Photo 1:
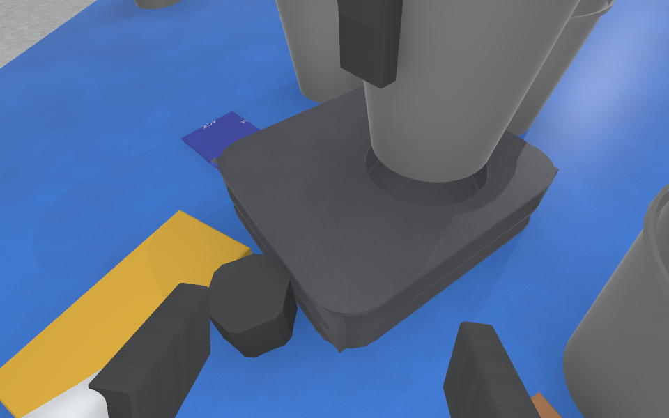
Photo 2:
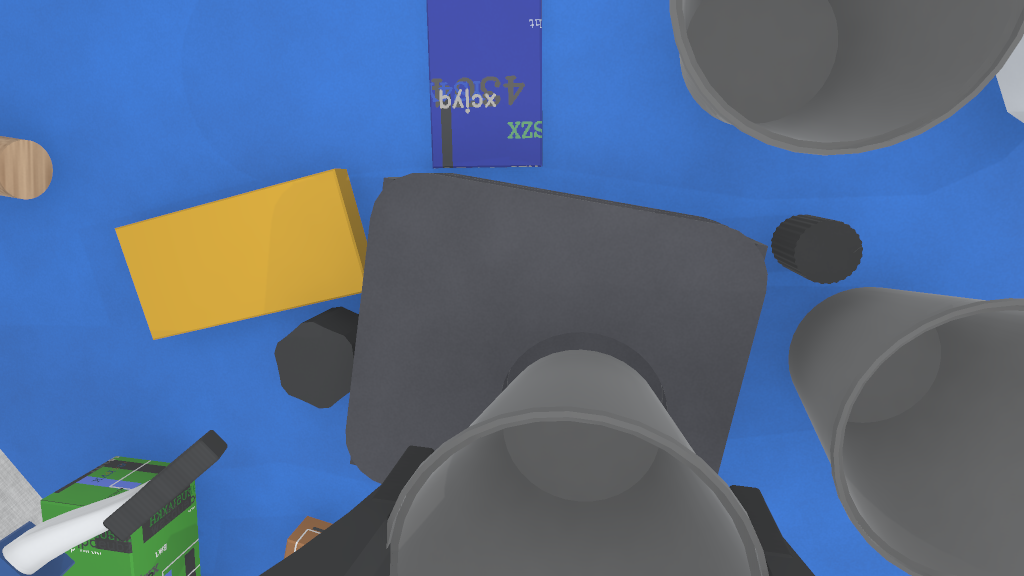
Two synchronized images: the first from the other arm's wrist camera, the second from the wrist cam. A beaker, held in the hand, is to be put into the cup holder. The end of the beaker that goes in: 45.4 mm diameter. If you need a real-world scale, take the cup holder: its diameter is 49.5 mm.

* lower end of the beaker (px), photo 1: (429, 140)
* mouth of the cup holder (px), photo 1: (425, 160)
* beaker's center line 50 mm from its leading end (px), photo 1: (456, 2)
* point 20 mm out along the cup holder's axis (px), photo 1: (433, 120)
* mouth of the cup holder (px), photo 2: (581, 413)
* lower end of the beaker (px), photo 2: (580, 428)
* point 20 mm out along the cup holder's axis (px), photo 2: (579, 443)
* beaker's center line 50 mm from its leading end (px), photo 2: (571, 534)
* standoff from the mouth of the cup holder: 0.0104 m
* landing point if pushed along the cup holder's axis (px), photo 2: (581, 413)
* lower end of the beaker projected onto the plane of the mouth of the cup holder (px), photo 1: (425, 160)
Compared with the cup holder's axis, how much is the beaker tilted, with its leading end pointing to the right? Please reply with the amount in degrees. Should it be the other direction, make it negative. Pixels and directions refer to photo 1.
0
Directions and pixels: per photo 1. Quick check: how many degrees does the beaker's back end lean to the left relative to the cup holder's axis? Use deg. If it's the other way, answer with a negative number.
0
